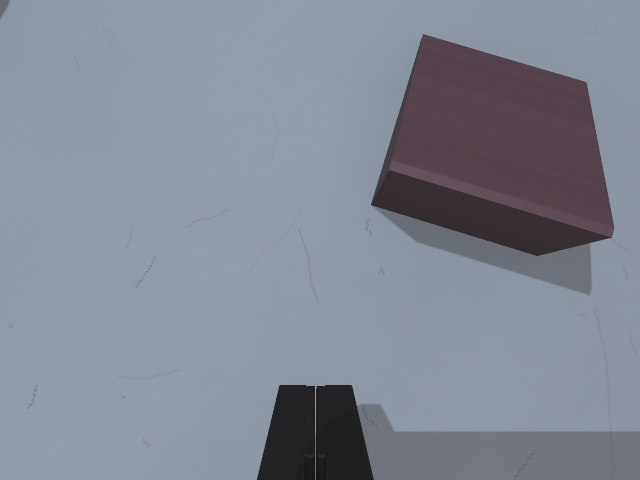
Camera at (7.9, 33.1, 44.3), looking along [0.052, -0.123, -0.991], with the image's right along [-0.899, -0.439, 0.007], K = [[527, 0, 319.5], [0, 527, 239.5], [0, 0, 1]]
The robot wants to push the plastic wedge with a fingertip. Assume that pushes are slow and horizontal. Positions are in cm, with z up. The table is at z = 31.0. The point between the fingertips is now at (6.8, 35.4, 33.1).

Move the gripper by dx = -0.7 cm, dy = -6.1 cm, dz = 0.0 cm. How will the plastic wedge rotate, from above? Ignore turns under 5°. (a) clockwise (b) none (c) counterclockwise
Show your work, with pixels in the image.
The push goes from (315, 434) to (468, 186).
In the image, it goes mostly up.
The center of mass is at (485, 155). Projected to the push's height, it's at (499, 142).
The push's line passes through the center of mass.
Pushing up, through the center of mass, slides it with almost no turn.
Answer: b
